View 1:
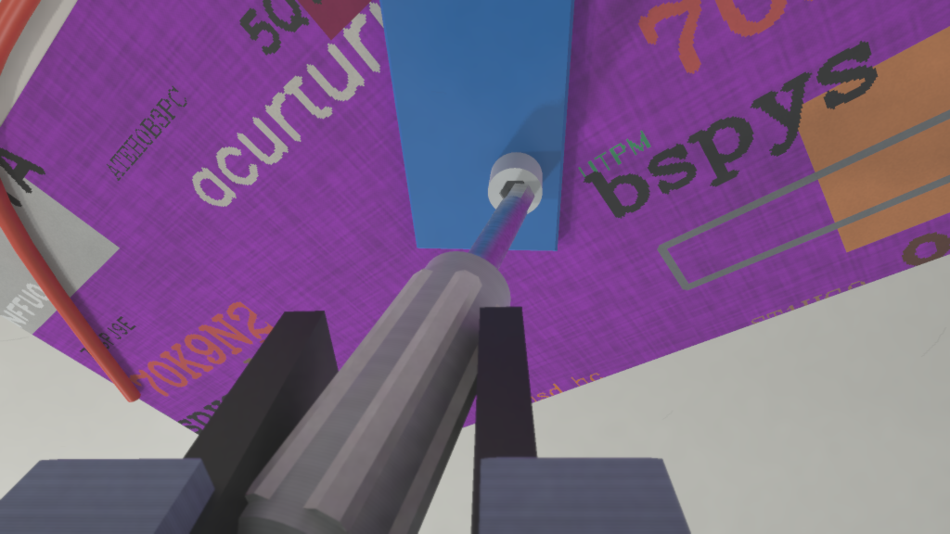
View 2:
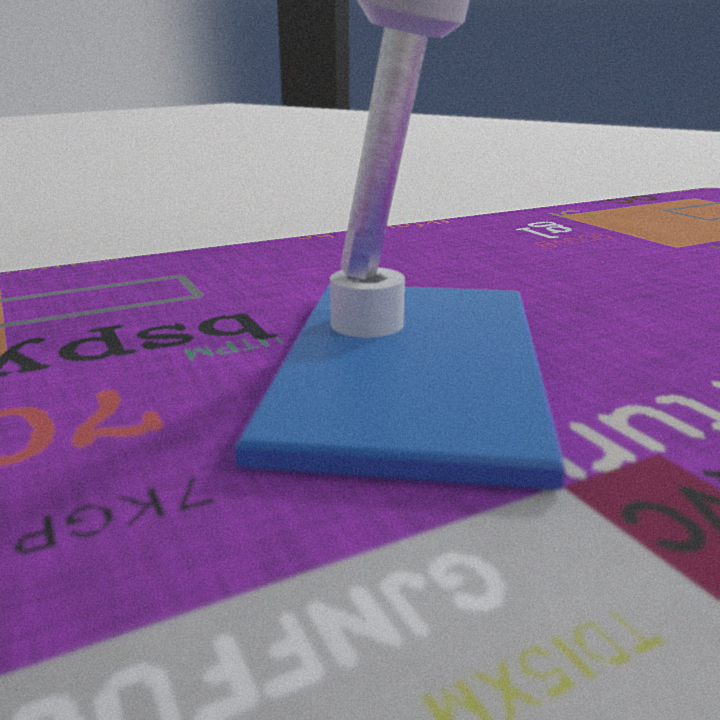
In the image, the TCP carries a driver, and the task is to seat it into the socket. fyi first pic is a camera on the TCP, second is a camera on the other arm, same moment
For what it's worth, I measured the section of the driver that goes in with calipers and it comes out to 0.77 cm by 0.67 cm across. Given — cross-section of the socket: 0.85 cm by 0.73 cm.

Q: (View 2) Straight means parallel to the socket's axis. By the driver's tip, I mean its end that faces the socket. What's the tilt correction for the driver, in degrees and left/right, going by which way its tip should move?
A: 11° right
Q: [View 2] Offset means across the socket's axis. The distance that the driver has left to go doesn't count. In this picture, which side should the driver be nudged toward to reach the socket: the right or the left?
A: It should be nudged toward the right.
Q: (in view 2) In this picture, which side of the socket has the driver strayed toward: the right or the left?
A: It has strayed toward the left.
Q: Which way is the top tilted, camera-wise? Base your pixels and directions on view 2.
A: Toward the camera.
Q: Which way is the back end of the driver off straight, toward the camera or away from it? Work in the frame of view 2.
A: Toward the camera, by 7°.
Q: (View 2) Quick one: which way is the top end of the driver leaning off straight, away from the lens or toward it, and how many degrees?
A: Toward the lens, 7°
